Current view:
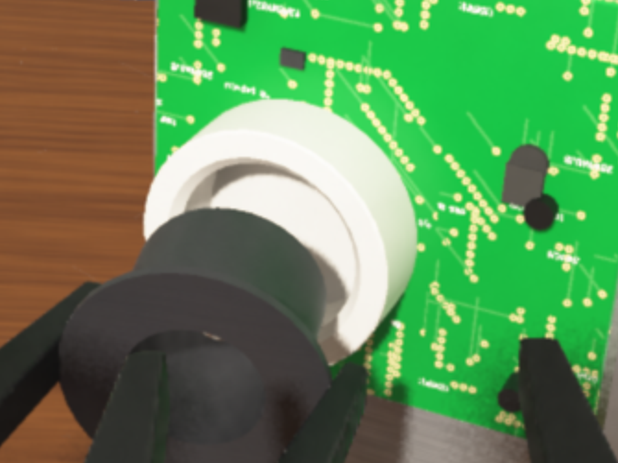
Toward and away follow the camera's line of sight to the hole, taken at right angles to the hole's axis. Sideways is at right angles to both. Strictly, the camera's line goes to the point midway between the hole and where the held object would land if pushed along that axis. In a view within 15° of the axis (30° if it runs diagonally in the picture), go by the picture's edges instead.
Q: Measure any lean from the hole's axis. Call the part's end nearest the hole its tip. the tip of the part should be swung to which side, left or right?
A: right
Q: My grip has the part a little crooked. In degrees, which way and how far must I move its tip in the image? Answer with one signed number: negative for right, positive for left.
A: -14°
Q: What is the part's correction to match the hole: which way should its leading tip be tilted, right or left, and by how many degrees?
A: Right, 14 degrees
